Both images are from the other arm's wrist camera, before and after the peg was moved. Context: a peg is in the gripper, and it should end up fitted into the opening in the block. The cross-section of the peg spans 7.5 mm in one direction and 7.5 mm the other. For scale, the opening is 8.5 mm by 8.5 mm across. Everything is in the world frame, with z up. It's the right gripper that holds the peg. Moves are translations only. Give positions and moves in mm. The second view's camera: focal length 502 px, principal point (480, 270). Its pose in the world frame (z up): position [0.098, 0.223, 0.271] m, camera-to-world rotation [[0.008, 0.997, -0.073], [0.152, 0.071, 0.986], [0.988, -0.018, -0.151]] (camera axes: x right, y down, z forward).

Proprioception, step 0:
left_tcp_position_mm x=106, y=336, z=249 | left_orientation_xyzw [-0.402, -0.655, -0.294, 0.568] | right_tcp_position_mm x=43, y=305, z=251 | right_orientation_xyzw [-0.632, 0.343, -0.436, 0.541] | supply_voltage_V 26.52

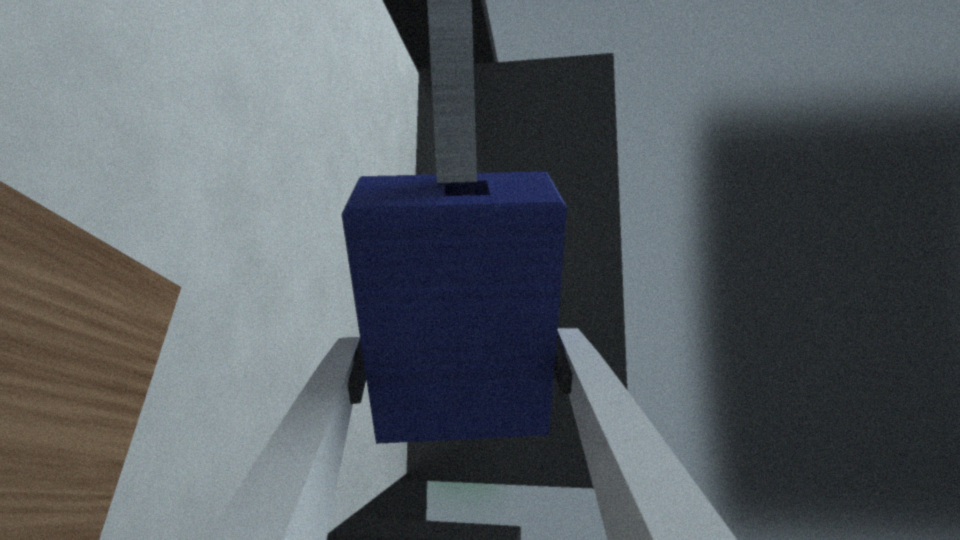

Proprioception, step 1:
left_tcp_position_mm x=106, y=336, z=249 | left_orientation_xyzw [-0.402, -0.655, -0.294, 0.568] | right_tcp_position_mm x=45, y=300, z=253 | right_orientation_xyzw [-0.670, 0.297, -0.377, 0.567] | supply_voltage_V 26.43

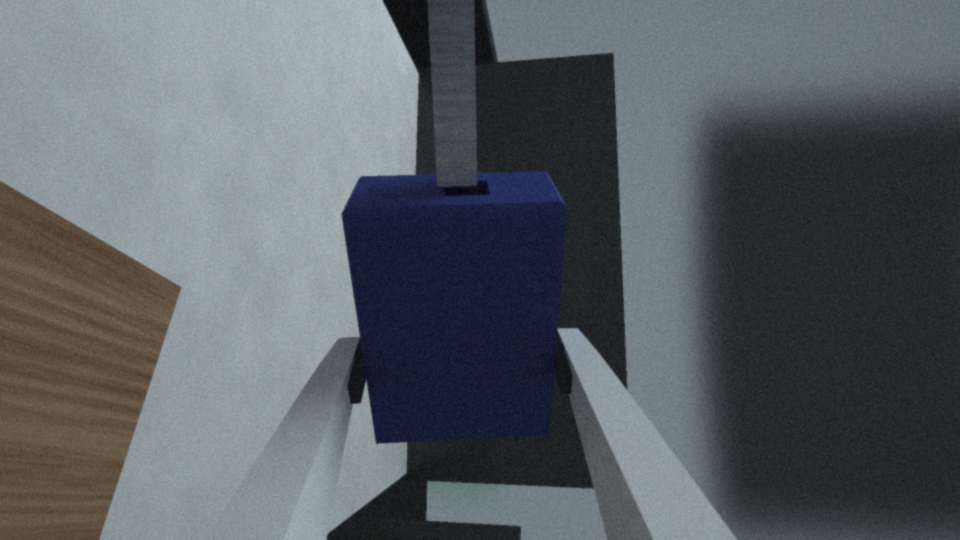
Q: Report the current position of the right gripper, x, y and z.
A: x=45, y=300, z=253

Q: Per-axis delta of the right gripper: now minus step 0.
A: x=2, y=-5, z=2
